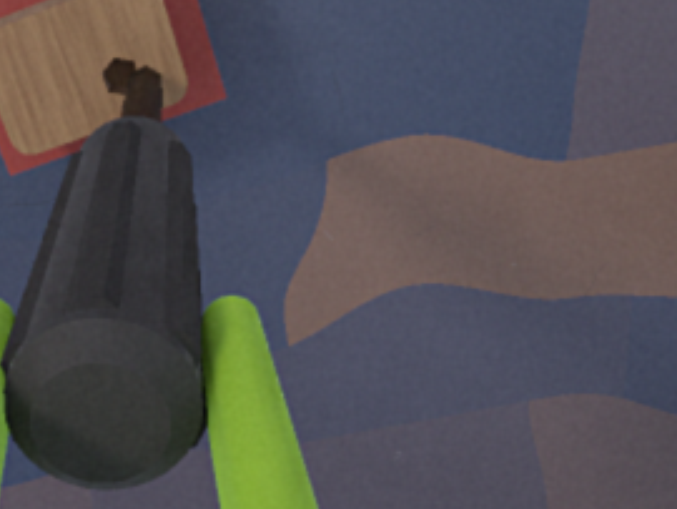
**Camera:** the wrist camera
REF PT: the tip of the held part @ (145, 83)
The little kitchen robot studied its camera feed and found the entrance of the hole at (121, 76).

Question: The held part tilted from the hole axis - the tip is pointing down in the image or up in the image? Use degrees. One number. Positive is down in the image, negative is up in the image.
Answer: -1
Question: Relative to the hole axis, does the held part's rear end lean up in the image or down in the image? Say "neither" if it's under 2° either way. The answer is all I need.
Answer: neither
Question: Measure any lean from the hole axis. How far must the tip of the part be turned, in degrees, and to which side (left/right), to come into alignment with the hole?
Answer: 3 degrees, left
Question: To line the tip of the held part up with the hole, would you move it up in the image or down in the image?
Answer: up
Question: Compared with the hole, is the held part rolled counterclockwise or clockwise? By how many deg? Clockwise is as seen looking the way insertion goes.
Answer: clockwise, 20°
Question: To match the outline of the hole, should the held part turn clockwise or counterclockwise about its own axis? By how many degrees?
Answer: counterclockwise, 20°
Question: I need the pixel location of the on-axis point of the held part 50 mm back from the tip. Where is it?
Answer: (137, 143)
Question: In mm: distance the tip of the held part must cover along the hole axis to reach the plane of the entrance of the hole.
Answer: Hard to tell from nearly end-on: probably 0 to 6 mm. A look from the side would settle it.
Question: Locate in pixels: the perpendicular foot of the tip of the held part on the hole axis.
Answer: (121, 78)
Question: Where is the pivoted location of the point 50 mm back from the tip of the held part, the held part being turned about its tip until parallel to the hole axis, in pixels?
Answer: (151, 138)
